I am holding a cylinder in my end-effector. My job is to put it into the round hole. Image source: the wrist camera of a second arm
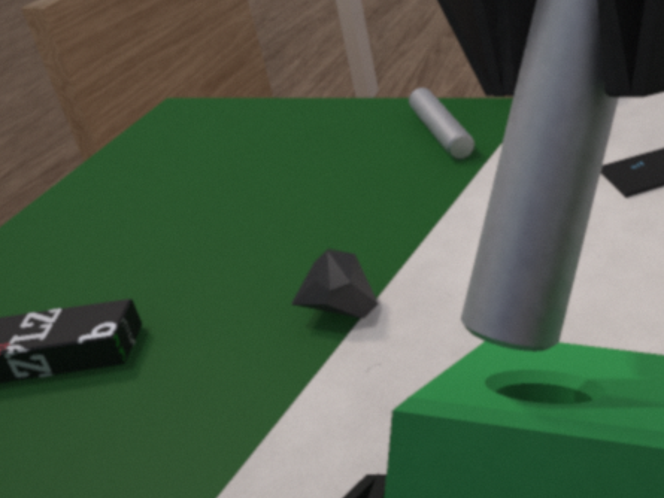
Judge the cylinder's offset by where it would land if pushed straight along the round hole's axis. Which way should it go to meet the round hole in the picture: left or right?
Right
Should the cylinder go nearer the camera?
No
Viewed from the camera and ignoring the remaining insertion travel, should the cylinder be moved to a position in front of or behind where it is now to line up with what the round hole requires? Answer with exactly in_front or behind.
behind
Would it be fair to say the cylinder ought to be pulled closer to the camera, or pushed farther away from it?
pushed
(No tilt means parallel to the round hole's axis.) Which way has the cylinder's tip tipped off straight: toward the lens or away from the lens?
Away from the lens, by 3°.
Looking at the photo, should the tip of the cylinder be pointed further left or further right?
It should be pointed further right.
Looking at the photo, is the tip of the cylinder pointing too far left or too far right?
It's pointing too far left.
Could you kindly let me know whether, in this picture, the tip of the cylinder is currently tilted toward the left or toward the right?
The tip is tilted toward the left.
